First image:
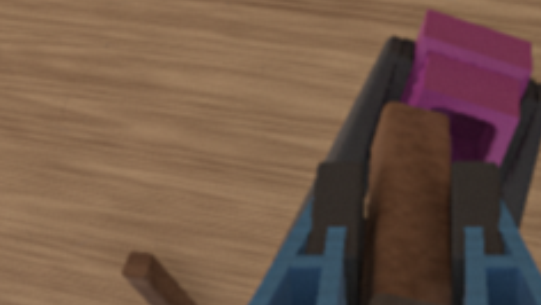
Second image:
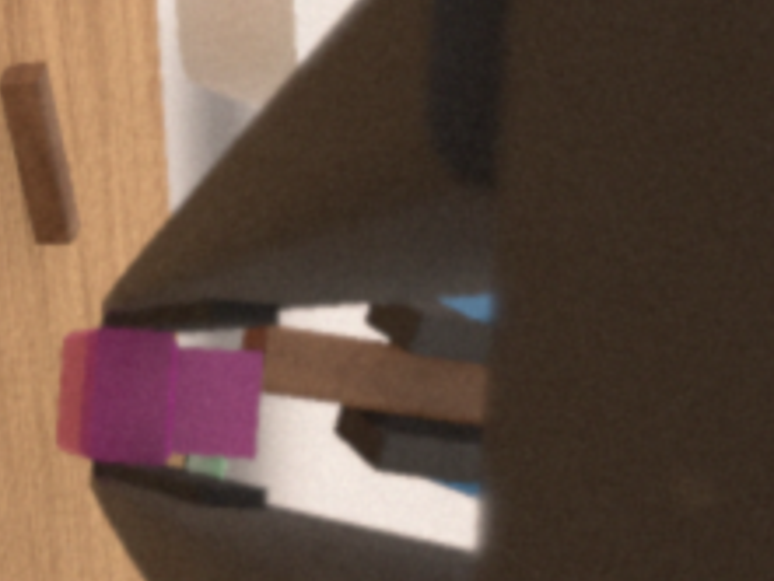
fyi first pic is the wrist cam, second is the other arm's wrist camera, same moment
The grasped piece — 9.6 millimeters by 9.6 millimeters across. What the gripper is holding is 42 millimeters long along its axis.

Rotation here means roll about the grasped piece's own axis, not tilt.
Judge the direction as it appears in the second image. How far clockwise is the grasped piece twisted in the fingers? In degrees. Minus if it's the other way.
-16
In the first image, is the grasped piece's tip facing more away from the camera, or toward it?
away
